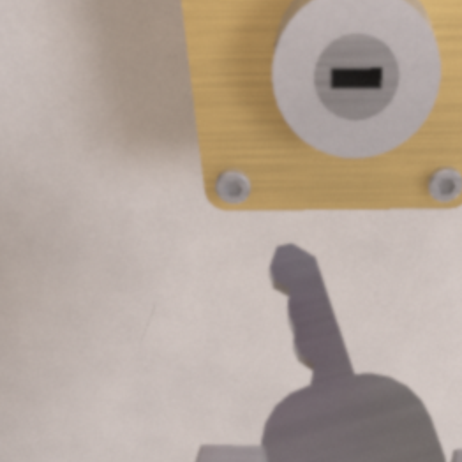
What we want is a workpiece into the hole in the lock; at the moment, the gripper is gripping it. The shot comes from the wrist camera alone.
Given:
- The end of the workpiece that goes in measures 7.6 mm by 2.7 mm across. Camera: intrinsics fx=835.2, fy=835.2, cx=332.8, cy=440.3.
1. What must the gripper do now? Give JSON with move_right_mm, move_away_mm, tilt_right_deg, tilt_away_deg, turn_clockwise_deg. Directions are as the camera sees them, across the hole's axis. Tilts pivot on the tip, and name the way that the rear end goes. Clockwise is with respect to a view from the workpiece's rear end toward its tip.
{"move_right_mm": 11.2, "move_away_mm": -13.6, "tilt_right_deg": -16, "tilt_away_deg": -29, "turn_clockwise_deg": -1}
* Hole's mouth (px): (356, 78)
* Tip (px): (284, 249)
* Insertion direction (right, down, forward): [-0.01, -0.70, 0.71]
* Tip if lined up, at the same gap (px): (363, 160)
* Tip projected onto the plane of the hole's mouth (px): (288, 160)
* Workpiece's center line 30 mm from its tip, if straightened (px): (276, 383)
